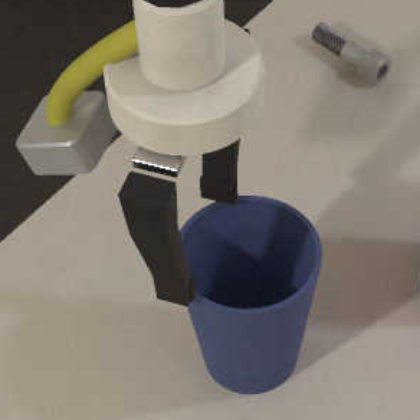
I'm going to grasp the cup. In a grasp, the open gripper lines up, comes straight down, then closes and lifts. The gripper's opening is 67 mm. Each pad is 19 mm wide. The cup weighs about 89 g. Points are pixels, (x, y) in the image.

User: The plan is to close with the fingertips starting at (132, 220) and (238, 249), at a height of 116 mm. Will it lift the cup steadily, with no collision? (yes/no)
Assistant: no
